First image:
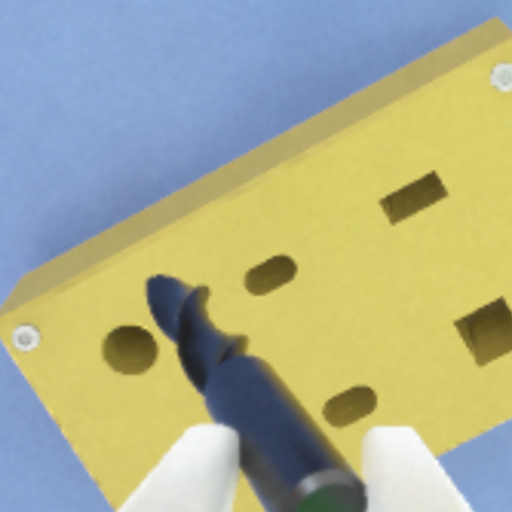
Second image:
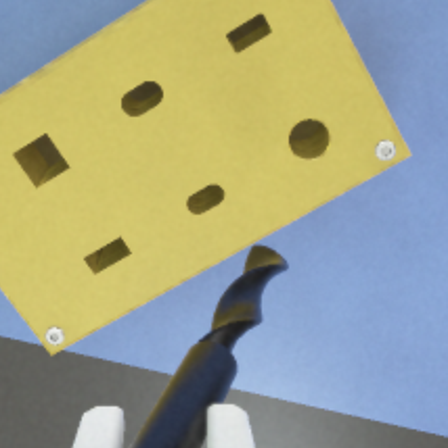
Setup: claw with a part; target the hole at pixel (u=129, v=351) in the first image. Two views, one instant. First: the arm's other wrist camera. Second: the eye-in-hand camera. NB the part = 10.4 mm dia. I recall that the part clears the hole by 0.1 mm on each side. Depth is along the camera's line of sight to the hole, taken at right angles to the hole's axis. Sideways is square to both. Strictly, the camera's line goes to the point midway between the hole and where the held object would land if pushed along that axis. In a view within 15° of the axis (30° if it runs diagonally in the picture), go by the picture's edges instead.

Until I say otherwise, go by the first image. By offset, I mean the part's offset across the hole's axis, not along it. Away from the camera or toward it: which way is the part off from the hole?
toward
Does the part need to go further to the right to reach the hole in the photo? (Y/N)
N
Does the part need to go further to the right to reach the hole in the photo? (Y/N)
N
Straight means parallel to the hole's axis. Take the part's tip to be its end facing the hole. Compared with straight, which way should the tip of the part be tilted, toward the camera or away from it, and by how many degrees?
Toward the camera, 10°
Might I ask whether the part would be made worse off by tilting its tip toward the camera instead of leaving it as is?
No
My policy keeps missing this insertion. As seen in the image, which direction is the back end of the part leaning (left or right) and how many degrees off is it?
Right, 15 degrees
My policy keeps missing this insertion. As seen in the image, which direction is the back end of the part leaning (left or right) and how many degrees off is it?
Right, 15 degrees
